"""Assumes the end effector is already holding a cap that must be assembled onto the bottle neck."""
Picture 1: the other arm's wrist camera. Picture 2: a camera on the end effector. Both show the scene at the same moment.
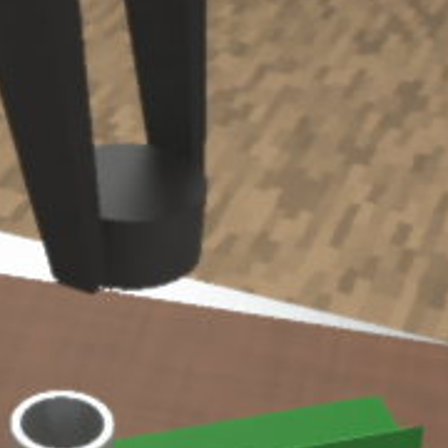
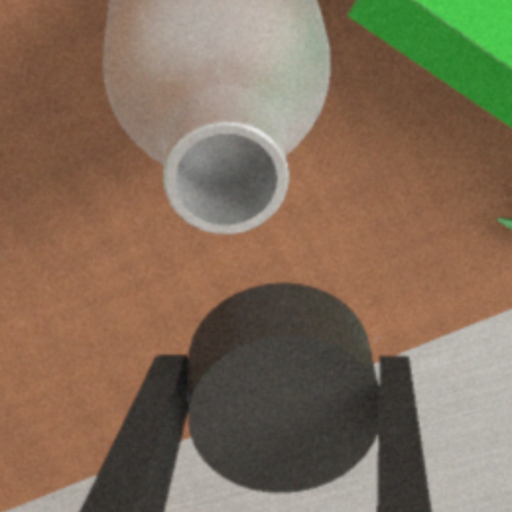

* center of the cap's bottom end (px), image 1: (126, 249)
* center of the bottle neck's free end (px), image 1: (62, 422)
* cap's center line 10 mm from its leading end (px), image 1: (129, 195)
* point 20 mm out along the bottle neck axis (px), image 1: (64, 332)
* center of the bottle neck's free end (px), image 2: (226, 180)
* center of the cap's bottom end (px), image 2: (279, 359)
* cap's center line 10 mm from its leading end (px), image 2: (284, 404)
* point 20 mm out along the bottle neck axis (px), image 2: (231, 244)
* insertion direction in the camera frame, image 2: [-0.08, -0.49, 0.87]
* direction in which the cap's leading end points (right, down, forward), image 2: [-0.07, -0.49, 0.87]
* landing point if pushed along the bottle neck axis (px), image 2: (262, 225)
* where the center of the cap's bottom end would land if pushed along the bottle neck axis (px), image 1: (116, 425)
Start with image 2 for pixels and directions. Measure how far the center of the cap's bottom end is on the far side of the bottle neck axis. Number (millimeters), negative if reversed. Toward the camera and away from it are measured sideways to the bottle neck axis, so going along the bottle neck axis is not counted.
+8.5
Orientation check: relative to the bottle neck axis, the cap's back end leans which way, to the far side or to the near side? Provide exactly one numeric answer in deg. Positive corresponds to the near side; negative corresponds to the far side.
0
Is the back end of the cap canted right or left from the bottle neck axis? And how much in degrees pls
0 deg
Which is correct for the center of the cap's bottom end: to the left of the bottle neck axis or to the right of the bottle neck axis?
right
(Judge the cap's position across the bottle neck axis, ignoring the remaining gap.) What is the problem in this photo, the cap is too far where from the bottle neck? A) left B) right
B
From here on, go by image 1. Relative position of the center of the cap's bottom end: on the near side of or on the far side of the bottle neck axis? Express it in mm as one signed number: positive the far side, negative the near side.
-0.3
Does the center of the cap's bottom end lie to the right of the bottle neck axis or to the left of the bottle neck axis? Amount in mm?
9.8 mm right
